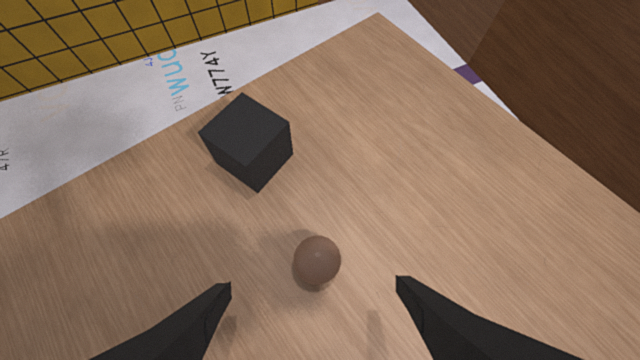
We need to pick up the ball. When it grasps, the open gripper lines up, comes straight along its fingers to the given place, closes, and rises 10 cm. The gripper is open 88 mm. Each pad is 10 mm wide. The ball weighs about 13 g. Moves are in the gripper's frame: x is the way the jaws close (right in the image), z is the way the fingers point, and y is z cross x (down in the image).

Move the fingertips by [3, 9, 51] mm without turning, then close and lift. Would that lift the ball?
Yes.
